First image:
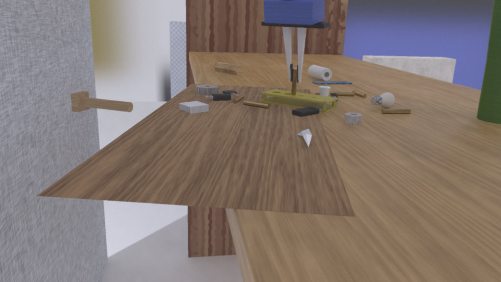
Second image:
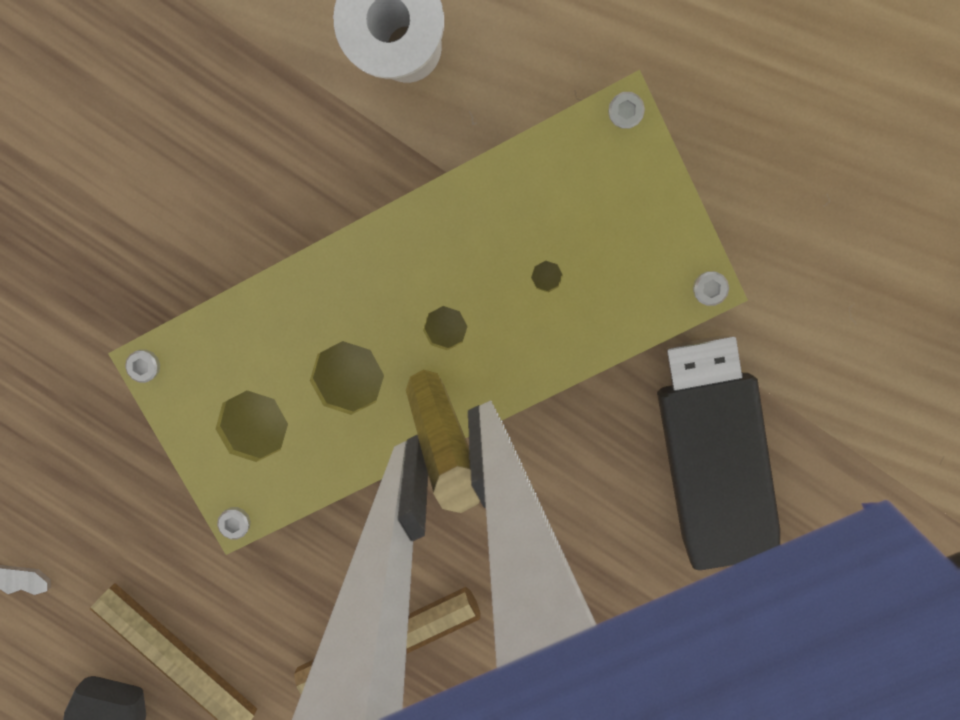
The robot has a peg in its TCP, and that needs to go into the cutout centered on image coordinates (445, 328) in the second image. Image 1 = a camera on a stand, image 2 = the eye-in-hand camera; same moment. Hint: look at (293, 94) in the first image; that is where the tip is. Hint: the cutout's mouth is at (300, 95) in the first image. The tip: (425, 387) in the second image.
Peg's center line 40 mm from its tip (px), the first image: (295, 71)
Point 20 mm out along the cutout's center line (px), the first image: (301, 83)
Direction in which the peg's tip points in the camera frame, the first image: [-0.02, 0.85, 0.52]
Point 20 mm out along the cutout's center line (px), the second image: (435, 344)
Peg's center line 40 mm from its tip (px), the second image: (454, 476)
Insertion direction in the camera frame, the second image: [0.05, -0.18, 0.98]
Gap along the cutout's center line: 2.0 mm
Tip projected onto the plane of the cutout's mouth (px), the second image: (426, 385)
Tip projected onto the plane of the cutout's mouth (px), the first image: (293, 95)
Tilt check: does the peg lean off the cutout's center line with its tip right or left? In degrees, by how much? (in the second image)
Left, 12.5°
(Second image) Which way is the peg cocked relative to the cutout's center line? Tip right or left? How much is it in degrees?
Left, 12.5°
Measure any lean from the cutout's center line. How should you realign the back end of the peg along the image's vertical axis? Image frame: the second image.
Tilt it up
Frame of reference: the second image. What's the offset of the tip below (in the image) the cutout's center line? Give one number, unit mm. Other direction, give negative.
+11.7
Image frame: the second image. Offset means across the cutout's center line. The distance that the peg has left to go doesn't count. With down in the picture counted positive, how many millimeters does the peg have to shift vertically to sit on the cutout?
-11.7 mm
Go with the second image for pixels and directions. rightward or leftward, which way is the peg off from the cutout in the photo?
leftward
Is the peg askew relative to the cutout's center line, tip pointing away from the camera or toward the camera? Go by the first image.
Away
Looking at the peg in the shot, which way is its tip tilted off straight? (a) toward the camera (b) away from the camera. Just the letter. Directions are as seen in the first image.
b
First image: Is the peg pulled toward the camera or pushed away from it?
pulled
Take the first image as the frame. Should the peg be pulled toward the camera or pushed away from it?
pushed
